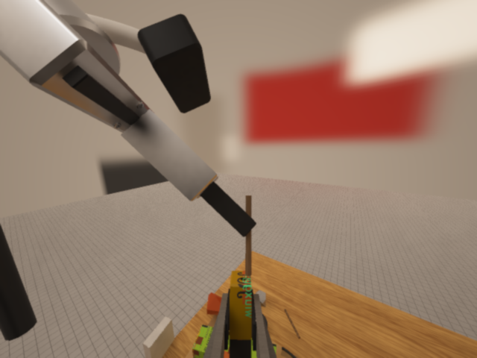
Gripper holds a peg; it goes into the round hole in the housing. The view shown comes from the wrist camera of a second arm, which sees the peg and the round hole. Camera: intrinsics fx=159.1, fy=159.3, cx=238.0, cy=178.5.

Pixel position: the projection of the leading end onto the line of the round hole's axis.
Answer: (243, 272)
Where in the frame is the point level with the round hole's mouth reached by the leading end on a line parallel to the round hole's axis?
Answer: (248, 281)
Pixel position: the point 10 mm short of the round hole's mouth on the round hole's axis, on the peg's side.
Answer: (243, 266)
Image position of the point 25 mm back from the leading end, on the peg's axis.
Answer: (248, 241)
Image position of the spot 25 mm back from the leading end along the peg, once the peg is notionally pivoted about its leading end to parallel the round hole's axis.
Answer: (248, 241)
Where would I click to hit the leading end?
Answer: (248, 274)
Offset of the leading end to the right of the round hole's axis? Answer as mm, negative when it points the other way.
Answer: +4
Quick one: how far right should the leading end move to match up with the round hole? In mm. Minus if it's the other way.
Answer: -4
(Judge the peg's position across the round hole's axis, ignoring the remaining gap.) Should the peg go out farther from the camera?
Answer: Yes
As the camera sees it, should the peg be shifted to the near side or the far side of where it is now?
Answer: the far side
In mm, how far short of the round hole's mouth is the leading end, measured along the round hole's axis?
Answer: 5 mm
